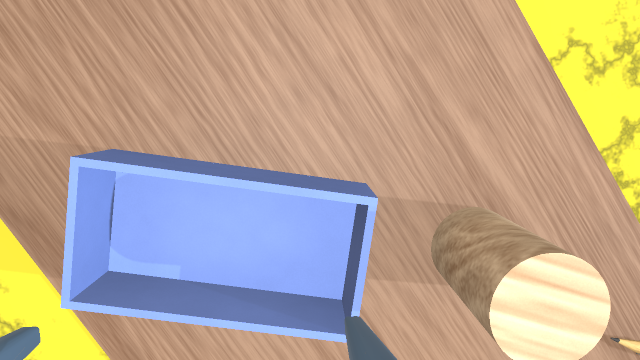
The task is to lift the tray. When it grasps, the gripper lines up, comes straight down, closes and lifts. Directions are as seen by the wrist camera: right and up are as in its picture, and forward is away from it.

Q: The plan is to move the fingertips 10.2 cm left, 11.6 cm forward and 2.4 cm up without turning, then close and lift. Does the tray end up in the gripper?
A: Yes.
